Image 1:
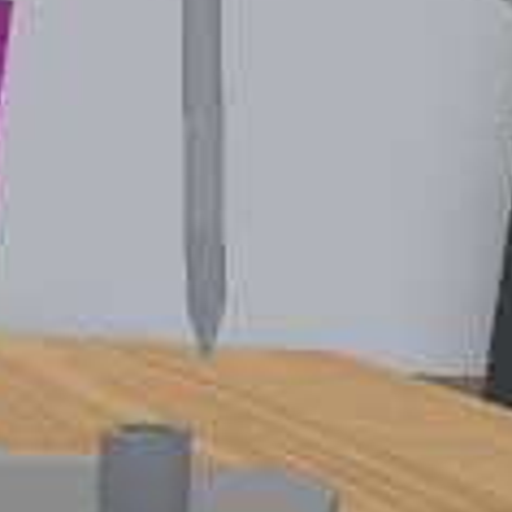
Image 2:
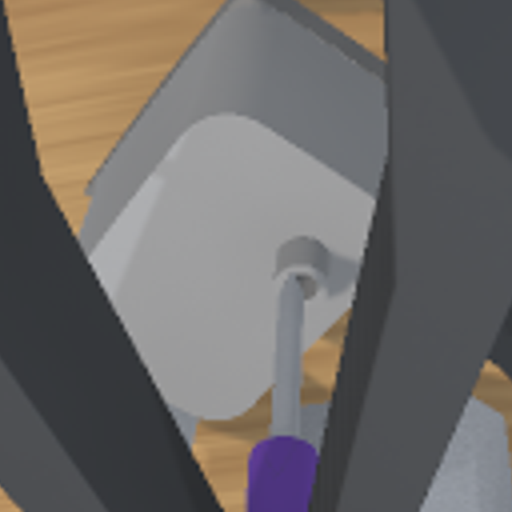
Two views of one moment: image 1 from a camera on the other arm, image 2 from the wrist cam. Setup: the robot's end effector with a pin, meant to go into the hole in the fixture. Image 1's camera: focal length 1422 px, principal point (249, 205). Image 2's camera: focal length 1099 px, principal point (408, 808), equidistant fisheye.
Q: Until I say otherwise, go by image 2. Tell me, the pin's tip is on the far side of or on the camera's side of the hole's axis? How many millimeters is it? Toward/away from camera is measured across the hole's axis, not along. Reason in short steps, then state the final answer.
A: Image 2: tip at (292, 273), hole at (301, 287)
Image 1: tip at (206, 360), hole at (146, 429)
Let g be the gap along the axis, d the offset away from image 2's camera, and s the offset to the right in image 2
s ≈ -1.6 mm
In image 2 it looks -2.1 mm out along the axis: 0.57 g + 0.82 d + 0.01 s = -2.1
In image 1 it looks 6.9 mm out along the axis: 0.98 g - 0.06 d - 0.17 s = 6.9
Solving: g = 6.3 mm, d = -6.9 mm
So: Camera's side, 6.9 mm
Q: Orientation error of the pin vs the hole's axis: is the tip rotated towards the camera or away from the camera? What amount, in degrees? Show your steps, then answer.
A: If it were straight, the pin would be seen about 34° from end-on
It's seen about 37° from end-on
Its tail end leans 37 - 34 = 3° away from the camera, so its tip points towards the camera
So: Towards, 3°
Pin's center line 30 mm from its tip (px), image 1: (202, 61)
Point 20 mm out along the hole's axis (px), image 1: (152, 225)
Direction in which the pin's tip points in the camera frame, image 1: [0.01, 1.00, 0.06]
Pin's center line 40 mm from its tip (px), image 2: (284, 450)
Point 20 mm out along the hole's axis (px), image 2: (295, 358)
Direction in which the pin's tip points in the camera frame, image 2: [-0.04, -0.91, 0.42]
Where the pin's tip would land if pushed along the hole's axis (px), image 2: (294, 253)
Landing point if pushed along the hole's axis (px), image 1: (204, 423)
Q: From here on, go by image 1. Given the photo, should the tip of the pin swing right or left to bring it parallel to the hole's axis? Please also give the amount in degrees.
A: Left, 3°
